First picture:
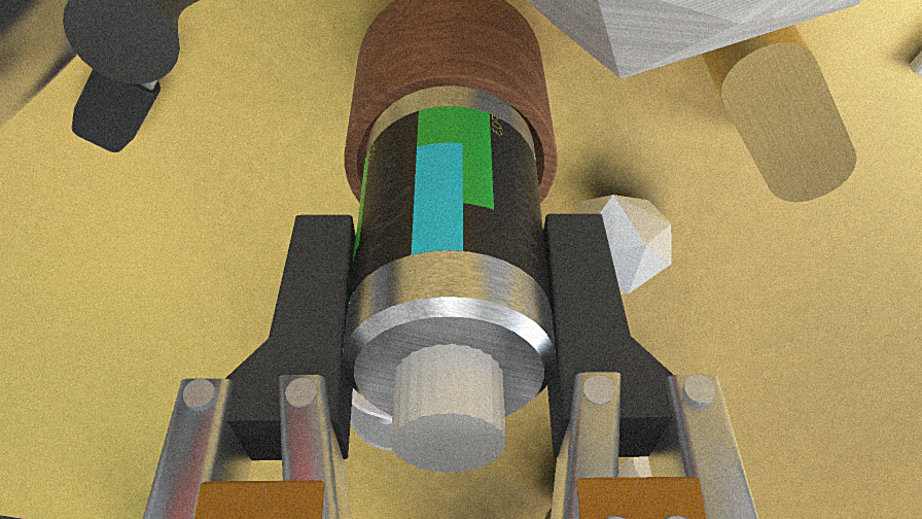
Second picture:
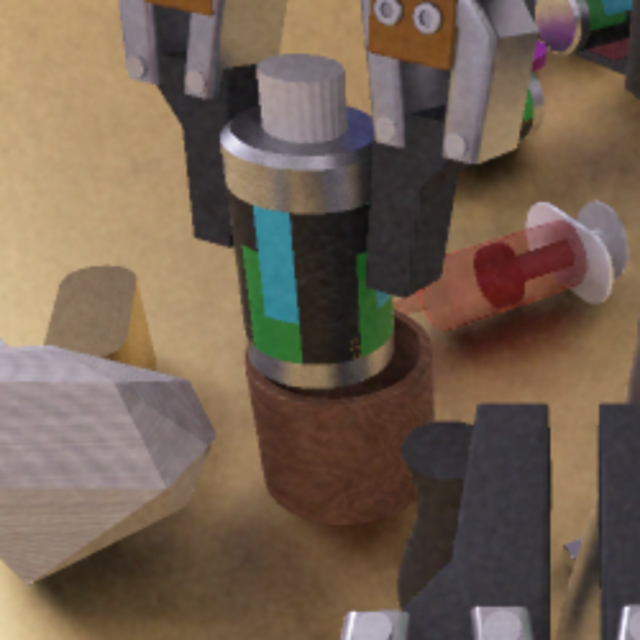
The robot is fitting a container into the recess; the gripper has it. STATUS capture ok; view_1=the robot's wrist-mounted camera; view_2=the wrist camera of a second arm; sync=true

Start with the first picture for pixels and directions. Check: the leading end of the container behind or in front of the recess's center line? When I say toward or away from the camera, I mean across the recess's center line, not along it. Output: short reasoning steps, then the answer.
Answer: The first picture: leading end at (450, 149), recess at (450, 168)
The second picture: leading end at (322, 354), recess at (339, 349)
Let g be the gap along the axis, d the offset away from the first picture's camera, and s the offset to the right in the first picture
s ≈ 0.0 mm
In the first picture it looks -3.8 mm out along the axis: 0.62 g + 0.79 d = -3.8
In the second picture it looks -0.8 mm out along the axis: 0.82 g + 0.47 d + 0.32 s = -0.8
Solving: g = 3.2 mm, d = -7.4 mm
Answer: in front
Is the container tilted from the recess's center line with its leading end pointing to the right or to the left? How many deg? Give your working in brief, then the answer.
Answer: Leading end at (450, 149)
50 mm back along its center line: (449, 346)
If it were straight, that would be at (452, 338)
The difference has a component of 3.1 px to the left
At about 6.19 px/mm, that's 3.1 / 6.19 = 0.5 mm
Its rear end leans asin(0.5 / 50) = 1° that way, so its leading end points to the right
Answer: 1° right
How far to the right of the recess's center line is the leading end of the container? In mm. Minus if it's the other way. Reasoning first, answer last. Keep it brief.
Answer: Leading end at (450, 149), recess at (450, 168)
Gap along the axis ≈ 3.1 mm
Pushed straight in, it lands at (450, 140)
Its miss has a component of 0.1 px to the left
Scale that way ≈ 4.75 px/mm
Offset = 0.1 / 4.75 = 0.0 mm
Answer: 0.0
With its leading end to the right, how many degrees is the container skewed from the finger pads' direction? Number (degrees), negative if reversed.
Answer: 1
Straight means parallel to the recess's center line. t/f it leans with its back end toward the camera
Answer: false
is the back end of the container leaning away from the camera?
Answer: yes
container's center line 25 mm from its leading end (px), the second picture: (315, 261)
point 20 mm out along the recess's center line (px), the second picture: (332, 279)
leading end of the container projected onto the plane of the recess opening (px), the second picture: (323, 364)
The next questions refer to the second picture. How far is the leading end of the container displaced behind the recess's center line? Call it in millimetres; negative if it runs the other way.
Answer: -5.9
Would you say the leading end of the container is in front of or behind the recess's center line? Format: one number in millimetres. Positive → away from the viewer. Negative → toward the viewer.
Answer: -5.9
